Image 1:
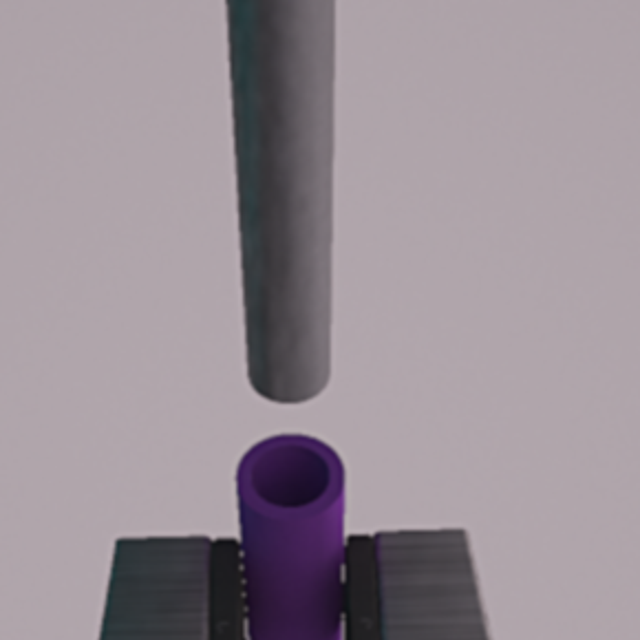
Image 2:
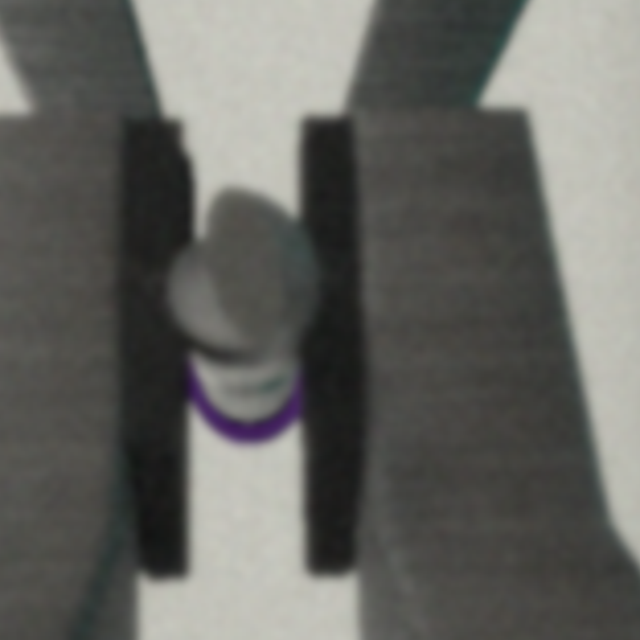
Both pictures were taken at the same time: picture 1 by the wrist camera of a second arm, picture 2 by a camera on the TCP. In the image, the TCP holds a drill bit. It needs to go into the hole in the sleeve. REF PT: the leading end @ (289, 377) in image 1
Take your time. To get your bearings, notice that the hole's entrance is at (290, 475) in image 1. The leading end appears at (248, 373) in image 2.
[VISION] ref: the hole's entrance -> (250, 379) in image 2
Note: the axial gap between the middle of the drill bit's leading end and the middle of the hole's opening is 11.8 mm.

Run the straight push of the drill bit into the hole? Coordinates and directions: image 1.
Yes. It's lined up and straight, so slide it straight in.
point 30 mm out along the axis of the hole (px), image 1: (282, 185)
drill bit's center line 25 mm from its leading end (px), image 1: (283, 101)
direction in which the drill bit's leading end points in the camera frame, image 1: [0.00, 0.58, 0.81]
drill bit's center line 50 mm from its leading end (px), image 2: (245, 318)
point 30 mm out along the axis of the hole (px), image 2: (250, 363)
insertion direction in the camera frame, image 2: [-0.02, 0.17, 0.99]
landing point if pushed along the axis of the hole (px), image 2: (248, 379)
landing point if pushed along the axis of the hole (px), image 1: (291, 476)
